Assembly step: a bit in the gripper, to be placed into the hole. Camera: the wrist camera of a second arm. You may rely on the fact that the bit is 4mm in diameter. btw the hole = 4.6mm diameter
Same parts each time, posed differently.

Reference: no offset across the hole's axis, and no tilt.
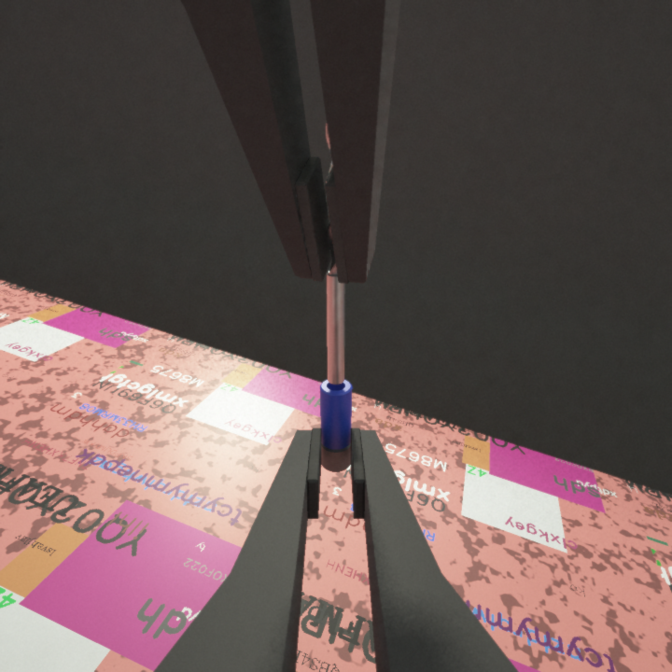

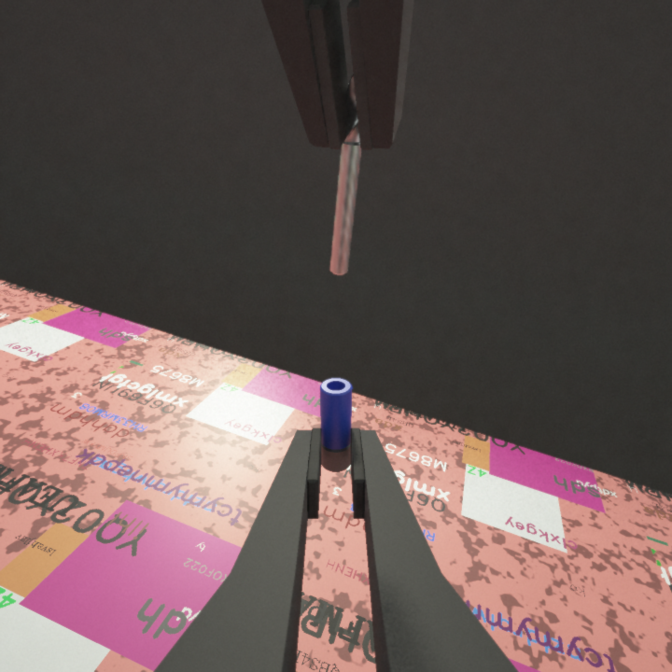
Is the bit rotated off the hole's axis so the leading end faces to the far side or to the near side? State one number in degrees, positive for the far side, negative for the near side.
7
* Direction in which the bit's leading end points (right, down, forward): [-0.09, 0.84, 0.53]

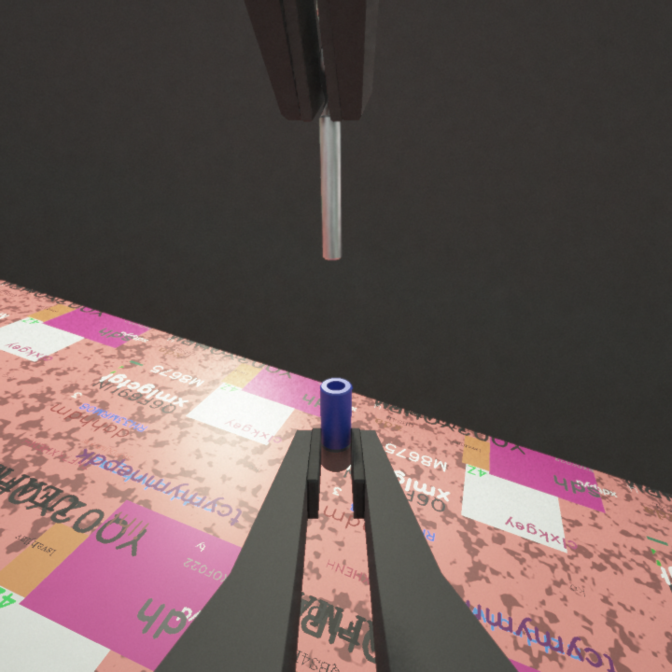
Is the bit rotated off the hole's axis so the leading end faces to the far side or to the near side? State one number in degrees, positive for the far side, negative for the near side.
-5
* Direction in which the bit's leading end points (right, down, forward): [0.02, 0.94, 0.35]

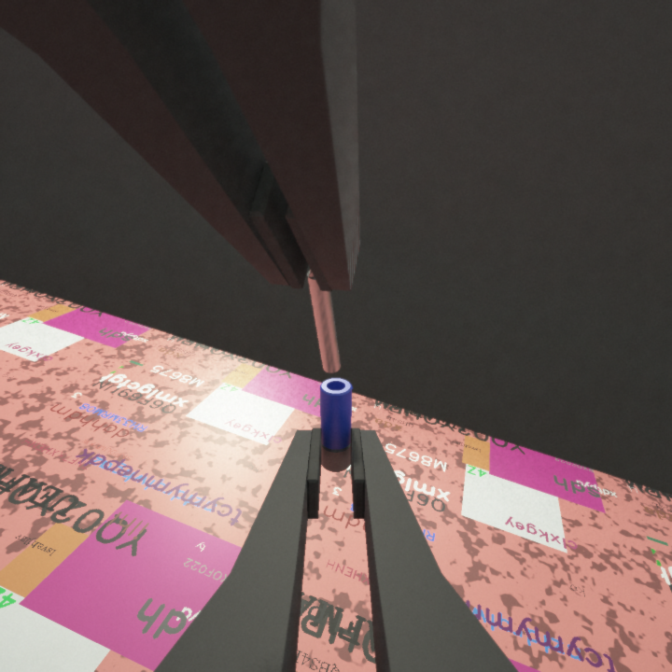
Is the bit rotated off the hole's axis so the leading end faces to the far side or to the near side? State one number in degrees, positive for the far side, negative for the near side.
19
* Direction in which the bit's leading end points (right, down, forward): [0.09, 0.71, 0.70]

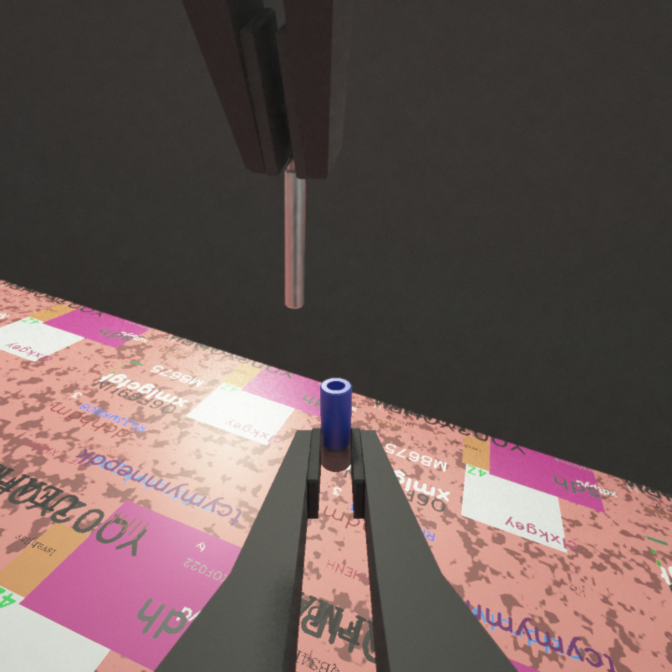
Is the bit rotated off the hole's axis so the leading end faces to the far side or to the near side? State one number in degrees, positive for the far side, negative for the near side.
2
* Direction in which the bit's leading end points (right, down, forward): [-0.05, 0.89, 0.46]

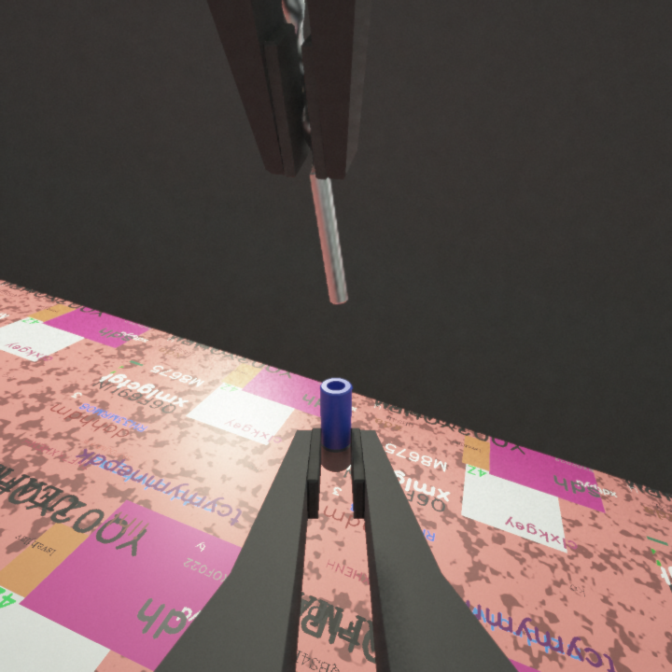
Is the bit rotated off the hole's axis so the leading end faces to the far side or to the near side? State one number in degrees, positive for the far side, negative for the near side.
-3
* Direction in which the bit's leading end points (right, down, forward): [0.15, 0.91, 0.38]

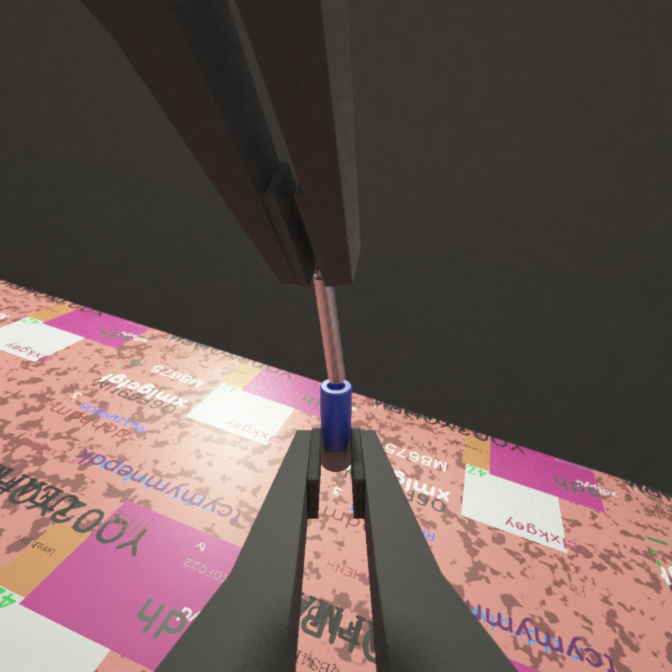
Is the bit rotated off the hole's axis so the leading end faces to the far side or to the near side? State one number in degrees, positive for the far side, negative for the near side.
5
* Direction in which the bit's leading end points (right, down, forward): [0.11, 0.86, 0.50]

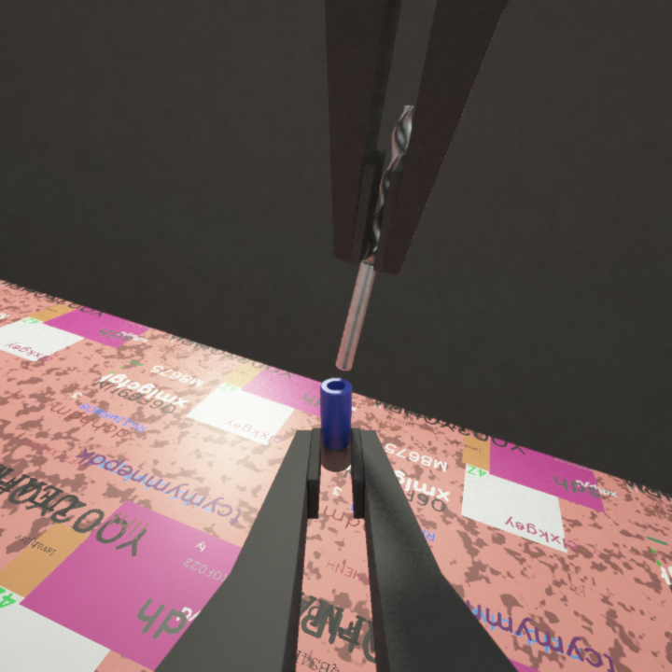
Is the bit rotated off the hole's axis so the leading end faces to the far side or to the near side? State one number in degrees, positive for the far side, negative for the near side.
-6
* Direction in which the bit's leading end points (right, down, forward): [-0.22, 0.92, 0.33]
